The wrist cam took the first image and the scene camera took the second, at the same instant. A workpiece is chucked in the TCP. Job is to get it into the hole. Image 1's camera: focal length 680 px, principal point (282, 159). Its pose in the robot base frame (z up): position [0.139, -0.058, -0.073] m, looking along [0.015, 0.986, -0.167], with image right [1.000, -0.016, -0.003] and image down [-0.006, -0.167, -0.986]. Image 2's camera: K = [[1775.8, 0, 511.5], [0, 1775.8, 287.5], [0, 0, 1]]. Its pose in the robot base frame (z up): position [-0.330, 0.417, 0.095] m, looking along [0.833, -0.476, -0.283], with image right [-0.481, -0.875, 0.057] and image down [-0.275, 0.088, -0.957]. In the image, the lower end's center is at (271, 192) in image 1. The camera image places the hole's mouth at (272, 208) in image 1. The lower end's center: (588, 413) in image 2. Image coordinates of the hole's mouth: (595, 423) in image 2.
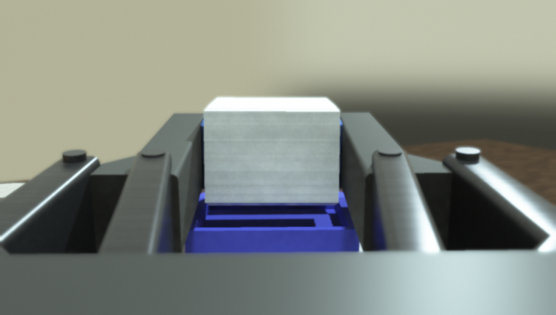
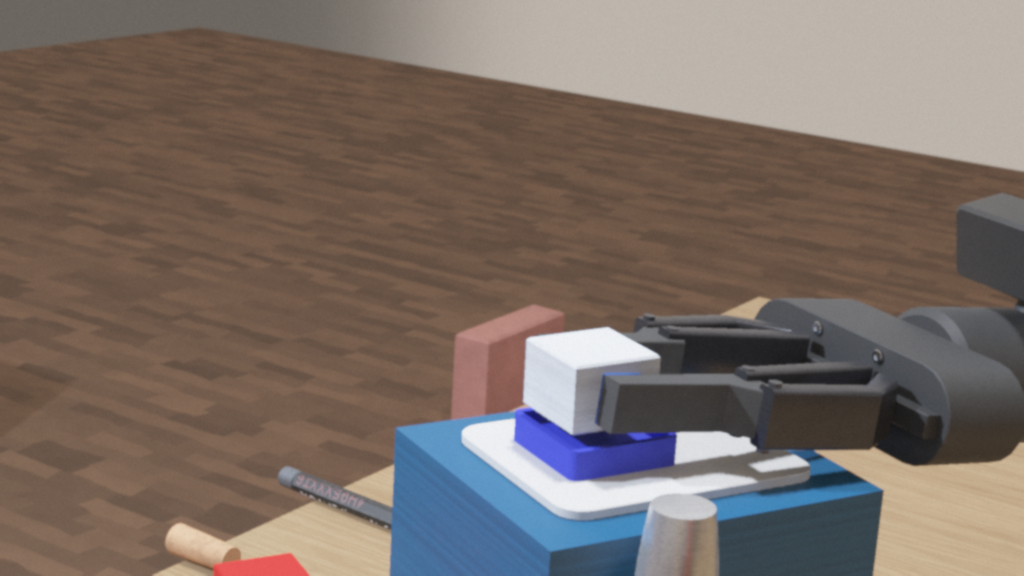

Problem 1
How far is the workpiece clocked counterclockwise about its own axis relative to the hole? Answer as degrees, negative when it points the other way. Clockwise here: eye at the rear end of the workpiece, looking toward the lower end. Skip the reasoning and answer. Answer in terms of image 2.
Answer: 0
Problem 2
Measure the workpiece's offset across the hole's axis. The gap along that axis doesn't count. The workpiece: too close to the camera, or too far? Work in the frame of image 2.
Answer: Too close
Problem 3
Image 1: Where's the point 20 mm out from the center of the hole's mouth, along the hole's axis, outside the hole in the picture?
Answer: (271, 132)
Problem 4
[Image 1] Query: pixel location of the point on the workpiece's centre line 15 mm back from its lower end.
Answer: (271, 135)
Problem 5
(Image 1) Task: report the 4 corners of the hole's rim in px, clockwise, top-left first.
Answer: (208, 194), (335, 193), (349, 226), (194, 227)
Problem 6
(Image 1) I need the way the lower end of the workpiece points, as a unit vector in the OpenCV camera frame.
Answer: [0.00, 0.99, 0.16]
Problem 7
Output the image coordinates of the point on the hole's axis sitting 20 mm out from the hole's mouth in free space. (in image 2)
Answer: (599, 366)
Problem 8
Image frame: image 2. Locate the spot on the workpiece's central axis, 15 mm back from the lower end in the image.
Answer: (591, 371)
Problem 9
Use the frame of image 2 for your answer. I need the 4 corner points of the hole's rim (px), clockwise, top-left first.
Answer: (521, 411), (612, 398), (670, 434), (576, 449)
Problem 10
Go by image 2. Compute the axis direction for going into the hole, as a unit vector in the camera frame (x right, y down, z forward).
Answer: [-0.06, 0.96, 0.28]
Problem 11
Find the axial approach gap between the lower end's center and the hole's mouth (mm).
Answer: 4 mm
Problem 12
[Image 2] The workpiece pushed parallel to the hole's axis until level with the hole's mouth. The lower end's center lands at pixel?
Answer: (588, 424)
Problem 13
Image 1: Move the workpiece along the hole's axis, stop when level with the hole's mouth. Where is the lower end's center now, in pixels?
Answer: (271, 206)
